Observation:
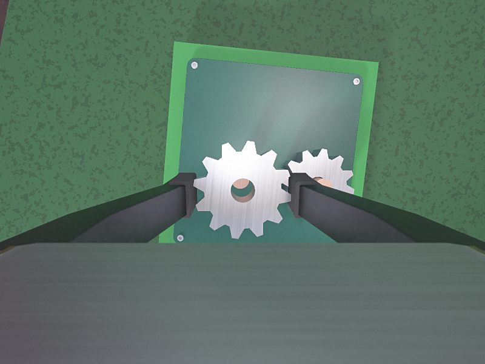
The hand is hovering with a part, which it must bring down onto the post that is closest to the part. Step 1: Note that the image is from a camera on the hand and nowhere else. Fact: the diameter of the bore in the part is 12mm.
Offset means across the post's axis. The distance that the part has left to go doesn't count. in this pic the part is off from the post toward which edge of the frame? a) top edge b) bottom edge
b

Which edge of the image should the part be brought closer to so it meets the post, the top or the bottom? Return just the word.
top

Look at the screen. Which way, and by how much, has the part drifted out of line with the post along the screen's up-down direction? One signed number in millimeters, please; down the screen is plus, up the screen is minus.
+3 mm
